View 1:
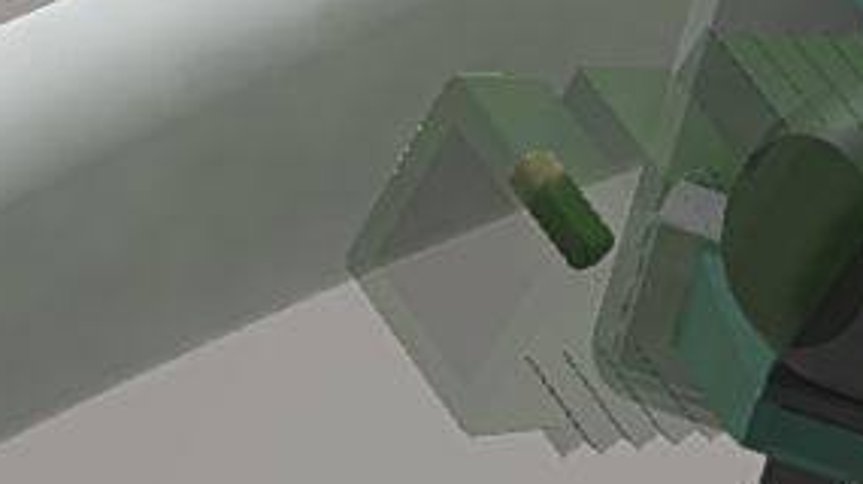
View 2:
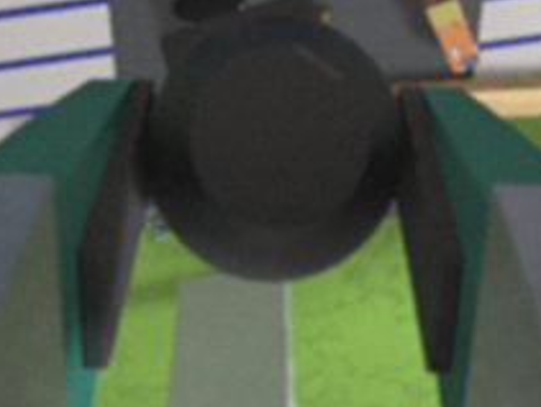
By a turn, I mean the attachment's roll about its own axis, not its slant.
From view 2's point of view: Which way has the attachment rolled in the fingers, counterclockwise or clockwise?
counterclockwise
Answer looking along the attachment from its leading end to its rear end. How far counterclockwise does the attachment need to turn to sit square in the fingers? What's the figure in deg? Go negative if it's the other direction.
21
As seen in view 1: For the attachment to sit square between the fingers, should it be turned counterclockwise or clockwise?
counterclockwise
